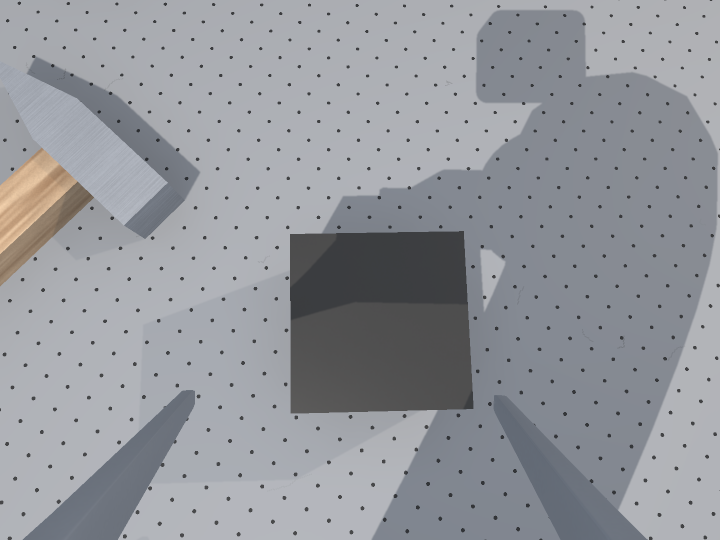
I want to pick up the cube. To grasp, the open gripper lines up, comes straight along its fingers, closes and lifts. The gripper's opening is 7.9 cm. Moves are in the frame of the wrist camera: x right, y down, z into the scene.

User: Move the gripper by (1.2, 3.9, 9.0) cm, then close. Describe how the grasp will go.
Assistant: The fingers miss it, and close on air.

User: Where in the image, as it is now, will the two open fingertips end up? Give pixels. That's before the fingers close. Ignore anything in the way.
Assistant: (286, 440) and (471, 442)

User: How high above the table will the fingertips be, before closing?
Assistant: 1.6 cm
